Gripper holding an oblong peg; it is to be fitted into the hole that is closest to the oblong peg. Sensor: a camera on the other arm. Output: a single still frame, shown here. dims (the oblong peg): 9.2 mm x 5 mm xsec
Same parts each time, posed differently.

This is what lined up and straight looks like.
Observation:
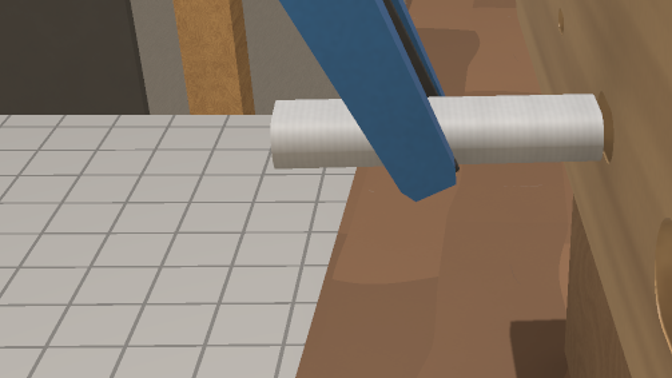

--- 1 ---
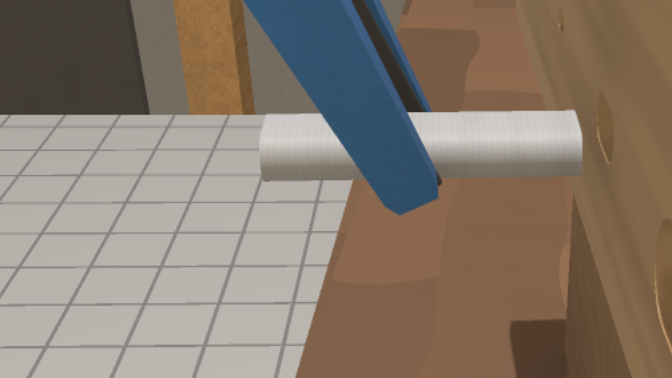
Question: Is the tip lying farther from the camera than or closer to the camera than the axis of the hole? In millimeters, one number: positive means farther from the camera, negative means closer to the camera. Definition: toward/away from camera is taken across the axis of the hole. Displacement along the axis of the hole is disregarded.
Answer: 3.0
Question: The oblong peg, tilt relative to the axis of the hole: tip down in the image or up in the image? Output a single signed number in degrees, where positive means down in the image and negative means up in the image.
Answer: 1
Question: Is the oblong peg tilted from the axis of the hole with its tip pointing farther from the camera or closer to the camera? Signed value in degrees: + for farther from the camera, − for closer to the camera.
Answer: -1
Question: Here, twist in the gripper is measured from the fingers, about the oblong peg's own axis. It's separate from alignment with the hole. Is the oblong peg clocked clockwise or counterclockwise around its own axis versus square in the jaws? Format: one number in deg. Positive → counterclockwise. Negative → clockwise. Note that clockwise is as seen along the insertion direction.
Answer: 0
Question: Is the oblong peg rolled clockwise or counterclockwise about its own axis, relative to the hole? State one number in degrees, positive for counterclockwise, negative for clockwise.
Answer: 0
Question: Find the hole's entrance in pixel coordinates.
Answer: [604, 126]
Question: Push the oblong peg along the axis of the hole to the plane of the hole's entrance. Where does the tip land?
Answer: [599, 142]
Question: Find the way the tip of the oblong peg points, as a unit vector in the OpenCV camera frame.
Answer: [1.00, -0.02, 0.06]
